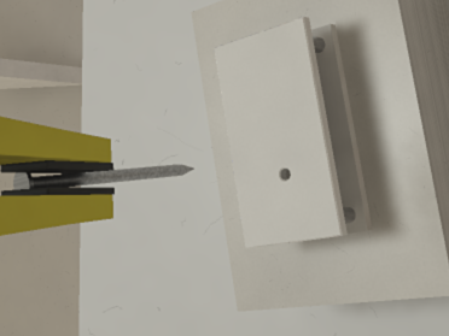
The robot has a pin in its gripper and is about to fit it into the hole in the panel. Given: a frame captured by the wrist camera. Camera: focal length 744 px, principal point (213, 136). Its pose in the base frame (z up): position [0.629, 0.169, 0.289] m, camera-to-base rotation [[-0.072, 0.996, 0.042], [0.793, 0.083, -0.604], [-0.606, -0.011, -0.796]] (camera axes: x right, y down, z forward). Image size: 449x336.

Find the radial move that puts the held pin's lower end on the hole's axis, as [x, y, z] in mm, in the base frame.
[2.9, -0.7, 0.0]
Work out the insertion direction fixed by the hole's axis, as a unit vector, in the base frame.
[0.00, 0.00, -1.00]
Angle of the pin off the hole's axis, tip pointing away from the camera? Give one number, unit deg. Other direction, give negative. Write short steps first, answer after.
Tip at (193, 168)
30 mm back along its center line: (94, 177)
If it were straight, that would be at (107, 172)
The difference has a component of 14.3 px away from the camera
At about 3.18 px/mm, that's 14.3 / 3.18 = 4.5 mm
Its tail end leans asin(4.5 / 30) = 9° that way, so its tip points towards the camera
Answer: -9
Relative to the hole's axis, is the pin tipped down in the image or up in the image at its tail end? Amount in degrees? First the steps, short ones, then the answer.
Tip at (193, 168)
30 mm back along its center line: (94, 177)
If it were straight, that would be at (107, 172)
The difference has a component of 5.2 px down in the image
At about 4.52 px/mm, that's 5.2 / 4.52 = 1.2 mm
Its tail end leans asin(1.2 / 30) = 2° that way, so its tip points up in the image
Answer: 2 degrees down
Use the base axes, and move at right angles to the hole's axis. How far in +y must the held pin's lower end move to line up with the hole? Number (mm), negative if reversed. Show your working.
Move down in the image ≈ 2.8 mm, along [0.99, 0.15, 0.00]
Move away from the camera ≈ 1.1 mm, along [0.15, -0.99, 0.00]
y: 2.8 × 0.15 + 1.1 × -0.99 = -0.7 mm
Answer: -0.7
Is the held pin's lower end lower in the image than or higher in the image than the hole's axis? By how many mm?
2.8 mm higher
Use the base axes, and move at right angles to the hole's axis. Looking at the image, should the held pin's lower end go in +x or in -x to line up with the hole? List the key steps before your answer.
Move down in the image ≈ 2.8 mm, along [0.99, 0.15, 0.00]
Move away from the camera ≈ 1.1 mm, along [0.15, -0.99, 0.00]
x: 2.8 × 0.99 + 1.1 × 0.15 = 2.9 mm
Answer: +x
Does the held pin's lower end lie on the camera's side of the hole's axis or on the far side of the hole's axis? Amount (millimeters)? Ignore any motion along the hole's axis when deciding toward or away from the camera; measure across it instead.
1.1 mm to the camera's side
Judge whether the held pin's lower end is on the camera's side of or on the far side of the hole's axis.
camera's side
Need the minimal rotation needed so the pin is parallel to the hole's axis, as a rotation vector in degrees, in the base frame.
[-8, -3, 0]
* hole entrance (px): (284, 174)
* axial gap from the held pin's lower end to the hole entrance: 44.8 mm
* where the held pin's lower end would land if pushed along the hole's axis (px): (287, 165)
